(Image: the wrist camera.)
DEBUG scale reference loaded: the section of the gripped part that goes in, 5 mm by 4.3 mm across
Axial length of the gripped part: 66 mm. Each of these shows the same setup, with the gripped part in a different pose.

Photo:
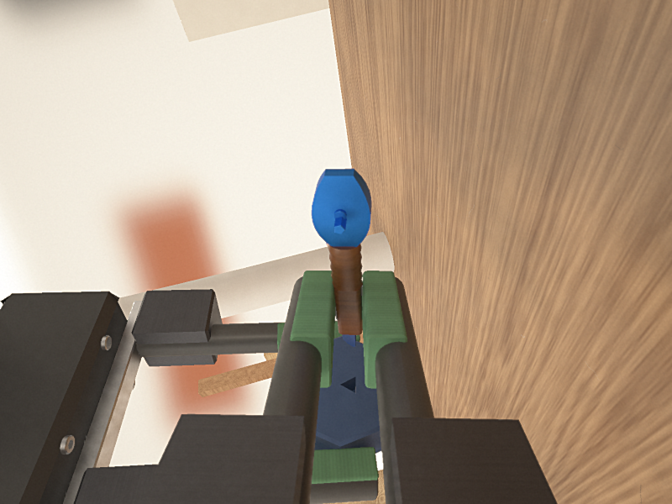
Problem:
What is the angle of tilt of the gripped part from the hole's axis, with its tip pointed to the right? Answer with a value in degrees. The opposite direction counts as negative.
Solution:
+3

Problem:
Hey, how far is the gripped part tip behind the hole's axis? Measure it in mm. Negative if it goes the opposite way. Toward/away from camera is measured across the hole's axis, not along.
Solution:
+7

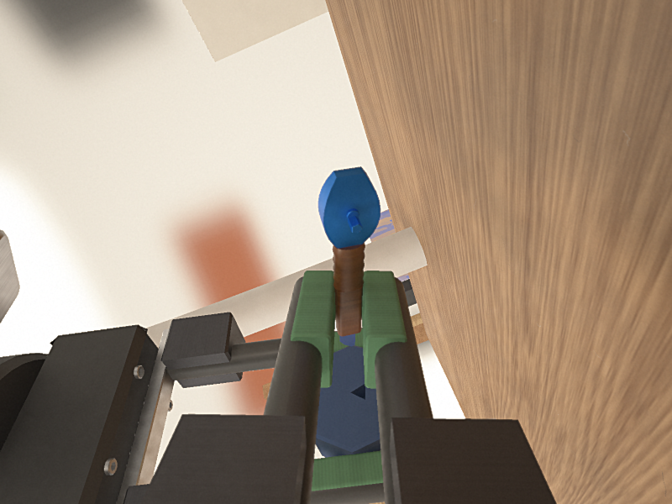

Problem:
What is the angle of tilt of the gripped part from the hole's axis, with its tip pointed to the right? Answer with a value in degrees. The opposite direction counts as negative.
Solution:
-9

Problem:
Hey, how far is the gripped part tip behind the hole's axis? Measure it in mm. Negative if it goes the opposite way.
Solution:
+6

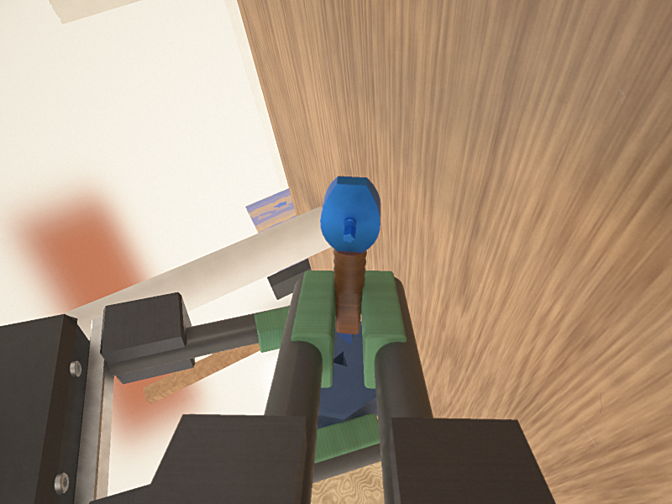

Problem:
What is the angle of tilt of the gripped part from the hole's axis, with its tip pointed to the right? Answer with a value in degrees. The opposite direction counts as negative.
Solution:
0

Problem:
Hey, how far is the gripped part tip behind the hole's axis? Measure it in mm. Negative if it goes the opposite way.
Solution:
+1

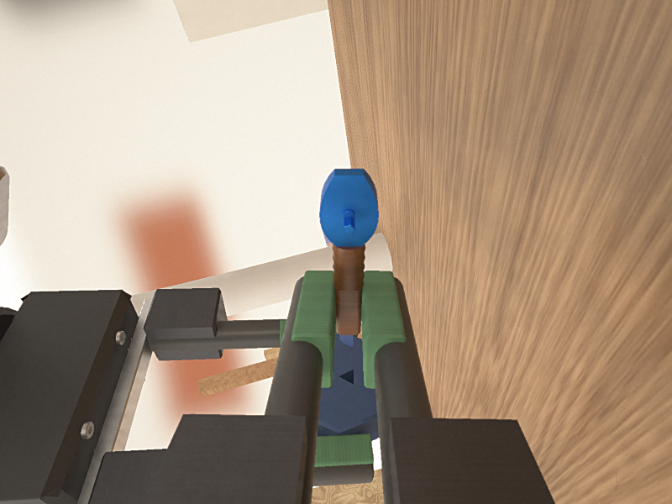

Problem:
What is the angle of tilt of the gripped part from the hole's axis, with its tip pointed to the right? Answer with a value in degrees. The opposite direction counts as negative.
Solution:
0

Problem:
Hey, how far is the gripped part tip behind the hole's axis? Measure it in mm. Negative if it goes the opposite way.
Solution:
0

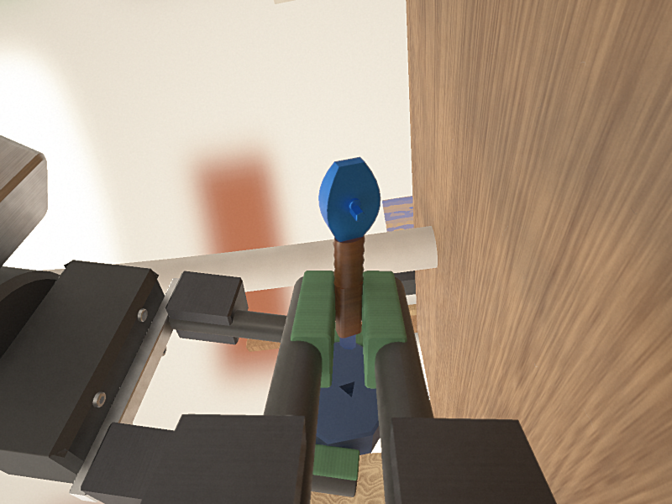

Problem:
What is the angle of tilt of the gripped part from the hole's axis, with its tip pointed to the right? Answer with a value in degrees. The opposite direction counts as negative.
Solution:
-1

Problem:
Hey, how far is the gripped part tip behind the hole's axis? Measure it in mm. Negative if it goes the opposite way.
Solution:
+3

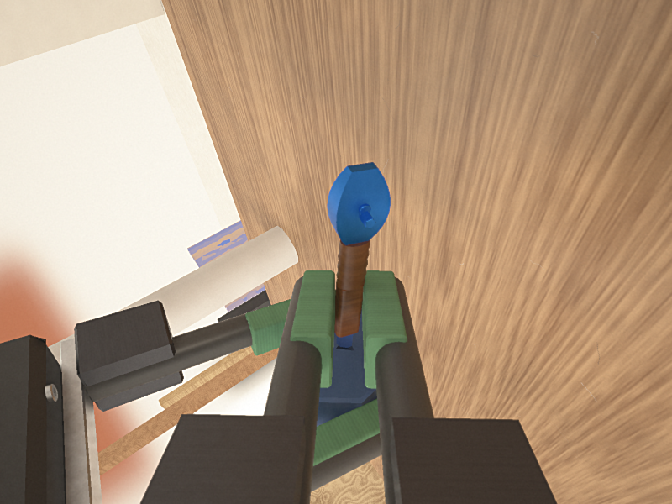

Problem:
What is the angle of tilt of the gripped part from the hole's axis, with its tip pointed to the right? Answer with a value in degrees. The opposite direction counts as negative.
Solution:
-2

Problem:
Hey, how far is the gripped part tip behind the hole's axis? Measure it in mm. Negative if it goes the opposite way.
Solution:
-1

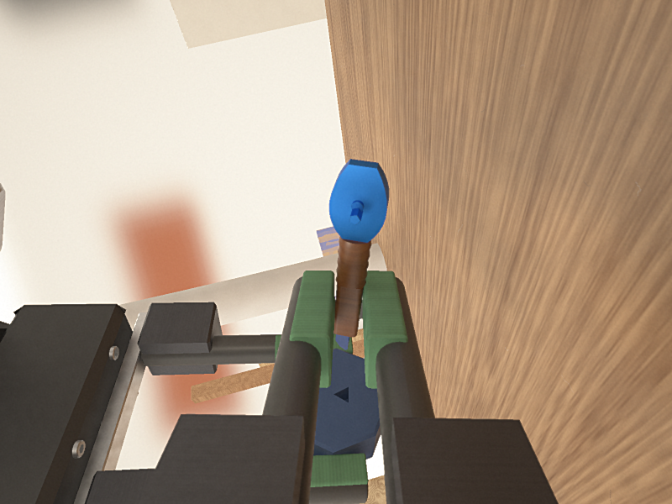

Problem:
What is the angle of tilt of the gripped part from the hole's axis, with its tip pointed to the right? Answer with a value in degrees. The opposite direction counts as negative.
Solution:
-3

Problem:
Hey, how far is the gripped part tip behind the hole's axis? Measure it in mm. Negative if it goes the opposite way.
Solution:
+3

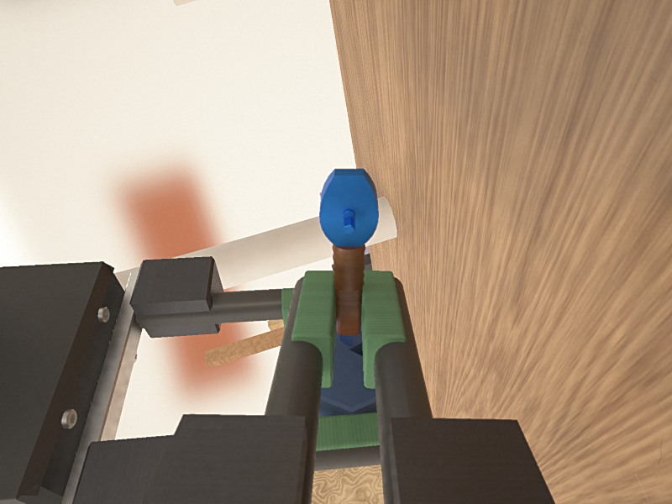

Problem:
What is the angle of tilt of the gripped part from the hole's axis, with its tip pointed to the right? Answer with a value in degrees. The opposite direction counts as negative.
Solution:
-1

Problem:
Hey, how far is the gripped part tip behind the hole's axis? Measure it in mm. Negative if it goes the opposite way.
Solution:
+2
